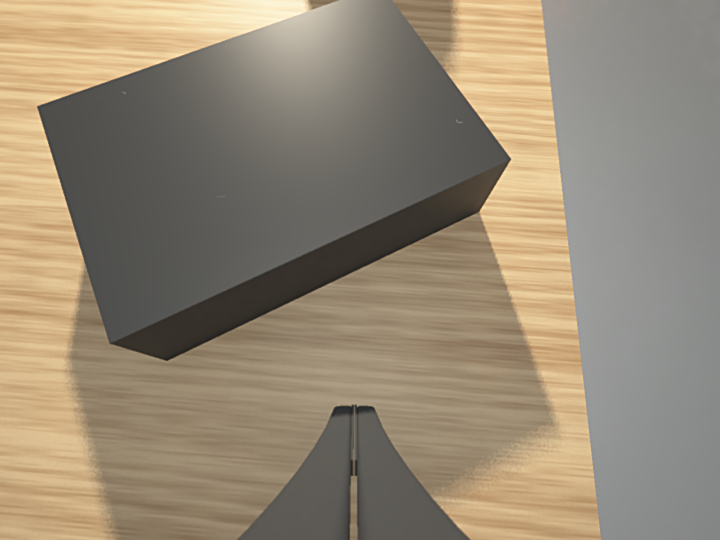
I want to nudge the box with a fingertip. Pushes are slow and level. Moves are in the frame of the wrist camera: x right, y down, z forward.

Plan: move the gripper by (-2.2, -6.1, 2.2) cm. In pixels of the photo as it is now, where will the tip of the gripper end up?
(297, 231)

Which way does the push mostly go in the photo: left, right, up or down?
up

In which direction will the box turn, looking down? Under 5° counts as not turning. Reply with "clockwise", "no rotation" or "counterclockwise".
no rotation

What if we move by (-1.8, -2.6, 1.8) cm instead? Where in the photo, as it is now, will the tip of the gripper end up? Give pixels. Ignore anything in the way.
(307, 324)

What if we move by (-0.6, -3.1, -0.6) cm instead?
(335, 319)

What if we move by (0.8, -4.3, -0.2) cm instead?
(379, 278)
